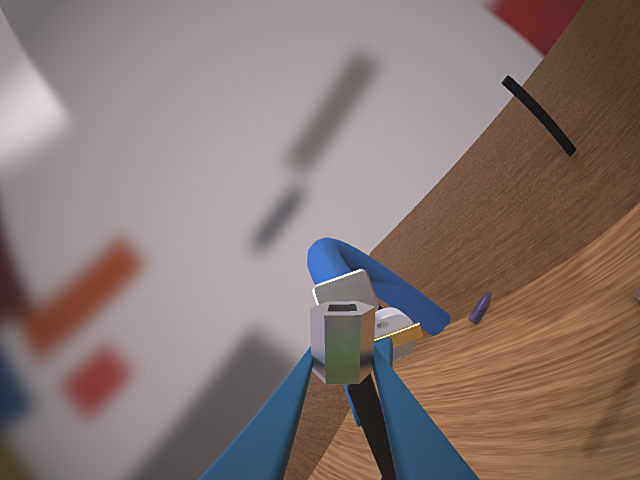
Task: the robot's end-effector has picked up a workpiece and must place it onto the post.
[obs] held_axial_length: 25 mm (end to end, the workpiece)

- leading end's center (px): (342, 371)
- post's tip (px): (357, 377)
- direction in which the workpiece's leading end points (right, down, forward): [0.03, 1.00, 0.00]
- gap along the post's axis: 4.2 mm
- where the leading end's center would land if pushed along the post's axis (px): (345, 380)
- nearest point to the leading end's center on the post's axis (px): (354, 368)
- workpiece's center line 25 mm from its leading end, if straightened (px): (320, 311)

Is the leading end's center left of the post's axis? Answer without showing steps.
yes

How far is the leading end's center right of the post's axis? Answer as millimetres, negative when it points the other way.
-4.6

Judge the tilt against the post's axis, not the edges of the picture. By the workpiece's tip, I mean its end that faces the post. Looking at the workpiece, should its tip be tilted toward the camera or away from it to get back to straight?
toward

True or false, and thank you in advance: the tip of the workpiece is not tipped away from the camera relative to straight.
False

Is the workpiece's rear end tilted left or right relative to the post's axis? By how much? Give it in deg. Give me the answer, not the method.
right, 17.8 deg

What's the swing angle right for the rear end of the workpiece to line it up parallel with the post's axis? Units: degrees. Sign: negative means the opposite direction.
-17.8

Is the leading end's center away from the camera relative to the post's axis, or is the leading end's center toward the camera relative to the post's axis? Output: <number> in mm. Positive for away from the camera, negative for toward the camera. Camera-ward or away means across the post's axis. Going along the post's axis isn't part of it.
0.8

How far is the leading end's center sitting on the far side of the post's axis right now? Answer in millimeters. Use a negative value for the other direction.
0.8
